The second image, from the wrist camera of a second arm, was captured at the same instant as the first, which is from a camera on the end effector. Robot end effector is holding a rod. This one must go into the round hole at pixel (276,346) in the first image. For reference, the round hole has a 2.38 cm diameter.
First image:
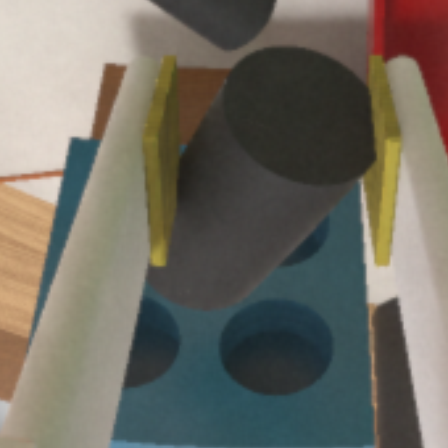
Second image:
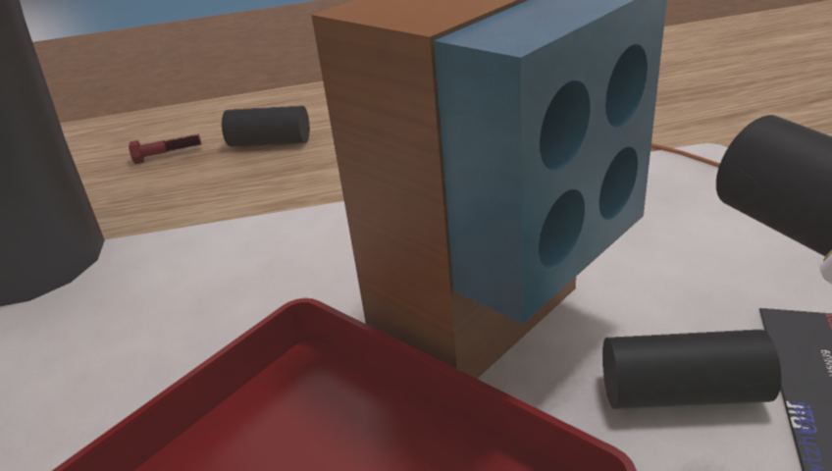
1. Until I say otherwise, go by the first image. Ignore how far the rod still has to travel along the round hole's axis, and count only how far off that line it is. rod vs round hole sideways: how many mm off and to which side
13.3 mm, left

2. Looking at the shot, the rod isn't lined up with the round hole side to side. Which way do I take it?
Right

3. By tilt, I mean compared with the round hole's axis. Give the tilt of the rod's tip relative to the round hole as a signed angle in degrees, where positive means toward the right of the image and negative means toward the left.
-20°

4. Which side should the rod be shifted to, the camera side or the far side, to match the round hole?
The camera side, 5.4 mm.

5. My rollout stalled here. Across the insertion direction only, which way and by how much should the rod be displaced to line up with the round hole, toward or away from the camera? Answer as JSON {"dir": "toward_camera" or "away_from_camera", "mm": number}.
{"dir": "toward_camera", "mm": 5.4}

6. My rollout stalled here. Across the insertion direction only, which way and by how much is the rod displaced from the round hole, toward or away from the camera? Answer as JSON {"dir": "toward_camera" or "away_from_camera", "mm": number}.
{"dir": "away_from_camera", "mm": 5.4}
